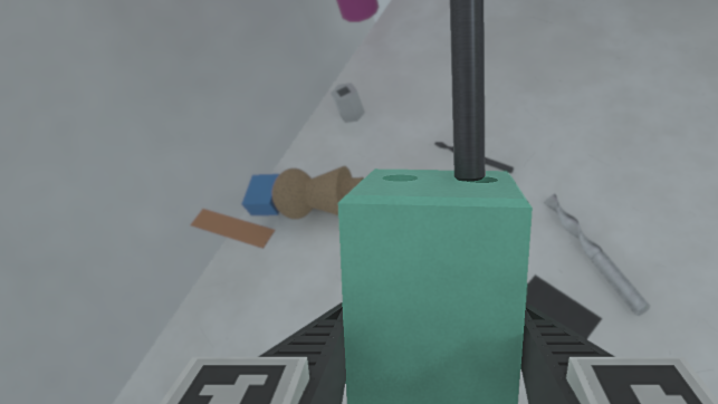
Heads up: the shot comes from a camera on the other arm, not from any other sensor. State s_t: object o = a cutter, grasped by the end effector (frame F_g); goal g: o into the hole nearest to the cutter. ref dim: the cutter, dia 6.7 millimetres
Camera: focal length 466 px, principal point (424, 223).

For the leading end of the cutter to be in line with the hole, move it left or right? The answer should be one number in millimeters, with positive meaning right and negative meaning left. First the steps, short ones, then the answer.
Leading end at (469, 179), hole at (479, 179)
Gap along the axis ≈ 0.2 mm
Pushed straight in, it lands at (469, 180)
Its miss has a component of 9.8 px left
Scale that way ≈ 4.67 px/mm
Offset = 9.8 / 4.67 = 2.1 mm
Answer: 2.1

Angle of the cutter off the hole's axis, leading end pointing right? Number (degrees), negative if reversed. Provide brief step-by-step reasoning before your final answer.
Leading end at (469, 179)
30 mm back along its center line: (467, 29)
If it were straight, that would be at (474, 28)
The difference has a component of 7.7 px left
At about 5.09 px/mm, that's 7.7 / 5.09 = 1.5 mm
Its tail end leans asin(1.5 / 30) = 3° that way, so its leading end points right
Answer: 3

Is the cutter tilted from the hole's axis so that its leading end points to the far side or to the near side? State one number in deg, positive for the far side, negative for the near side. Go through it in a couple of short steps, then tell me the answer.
If it were straight, the cutter would be seen about 80° from end-on
It's seen about 81° from end-on
Its tail end leans 81 - 80 = 1° to the far side, so its leading end points to the near side
Answer: -1

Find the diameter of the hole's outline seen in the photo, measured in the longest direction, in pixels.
37

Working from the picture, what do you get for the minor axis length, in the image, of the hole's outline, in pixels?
7

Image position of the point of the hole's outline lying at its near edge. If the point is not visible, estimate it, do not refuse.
(479, 182)

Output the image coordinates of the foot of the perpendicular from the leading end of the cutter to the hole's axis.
(479, 178)
